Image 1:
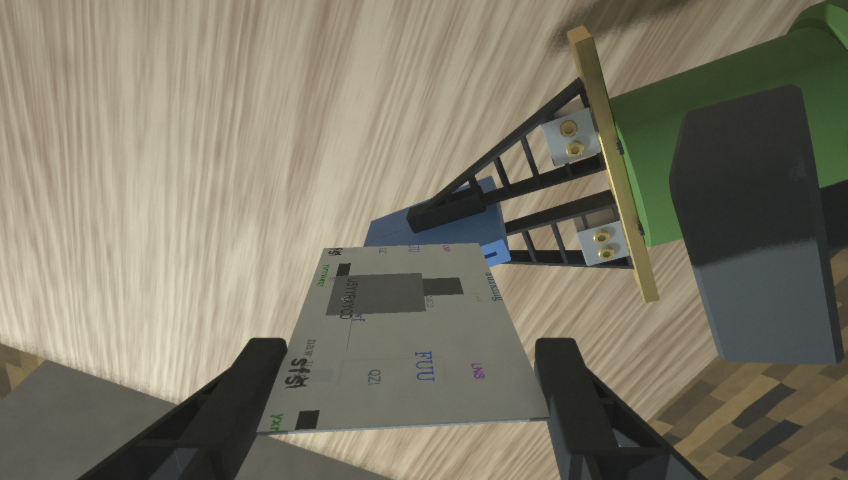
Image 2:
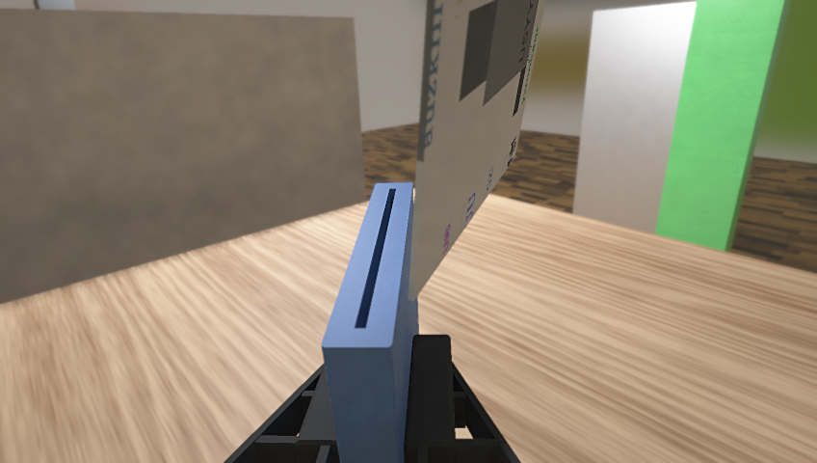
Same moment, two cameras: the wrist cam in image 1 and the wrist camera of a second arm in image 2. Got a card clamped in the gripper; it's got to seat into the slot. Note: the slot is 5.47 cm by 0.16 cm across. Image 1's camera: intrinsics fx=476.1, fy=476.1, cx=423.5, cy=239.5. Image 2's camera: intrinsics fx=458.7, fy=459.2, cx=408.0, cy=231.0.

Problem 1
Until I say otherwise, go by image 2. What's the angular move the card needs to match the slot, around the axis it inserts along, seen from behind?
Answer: 23 degrees counterclockwise
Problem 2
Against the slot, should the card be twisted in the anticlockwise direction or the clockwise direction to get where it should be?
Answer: anticlockwise
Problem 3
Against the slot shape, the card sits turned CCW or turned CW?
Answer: CW
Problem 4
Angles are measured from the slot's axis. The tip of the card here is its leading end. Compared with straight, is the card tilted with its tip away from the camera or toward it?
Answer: It's tilted with its tip away from the camera.
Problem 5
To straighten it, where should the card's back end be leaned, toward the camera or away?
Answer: It should be leaned away from the camera.
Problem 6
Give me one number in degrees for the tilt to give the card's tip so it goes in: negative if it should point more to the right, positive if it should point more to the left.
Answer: -5°
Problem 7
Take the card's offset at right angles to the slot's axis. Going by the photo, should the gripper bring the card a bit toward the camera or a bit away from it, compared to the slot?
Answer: A bit toward the camera, 1 mm.
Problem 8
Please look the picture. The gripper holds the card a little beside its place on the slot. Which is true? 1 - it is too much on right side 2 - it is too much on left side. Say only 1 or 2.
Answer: 1
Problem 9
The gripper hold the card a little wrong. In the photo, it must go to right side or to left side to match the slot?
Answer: Left side
